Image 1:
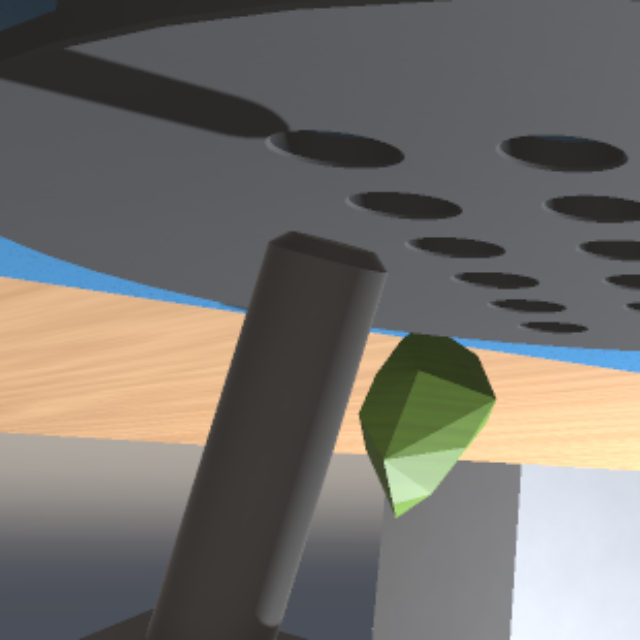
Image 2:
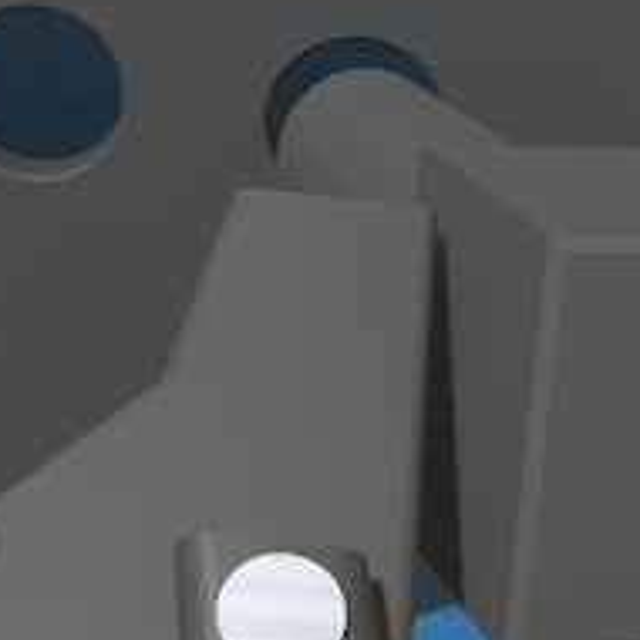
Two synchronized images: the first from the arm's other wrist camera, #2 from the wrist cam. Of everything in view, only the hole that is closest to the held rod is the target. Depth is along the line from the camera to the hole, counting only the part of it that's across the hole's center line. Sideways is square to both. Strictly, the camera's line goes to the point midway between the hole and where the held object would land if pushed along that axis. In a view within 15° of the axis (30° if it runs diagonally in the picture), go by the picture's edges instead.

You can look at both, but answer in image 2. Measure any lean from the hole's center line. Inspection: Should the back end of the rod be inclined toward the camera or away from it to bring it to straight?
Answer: The back end should be inclined 8° away from the camera.

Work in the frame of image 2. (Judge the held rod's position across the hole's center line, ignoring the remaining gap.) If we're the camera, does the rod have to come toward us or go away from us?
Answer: away from us

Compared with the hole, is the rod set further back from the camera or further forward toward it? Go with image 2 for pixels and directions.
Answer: Further forward

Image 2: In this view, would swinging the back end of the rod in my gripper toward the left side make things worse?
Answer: No

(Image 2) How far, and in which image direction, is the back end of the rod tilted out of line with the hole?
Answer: 16° to the right
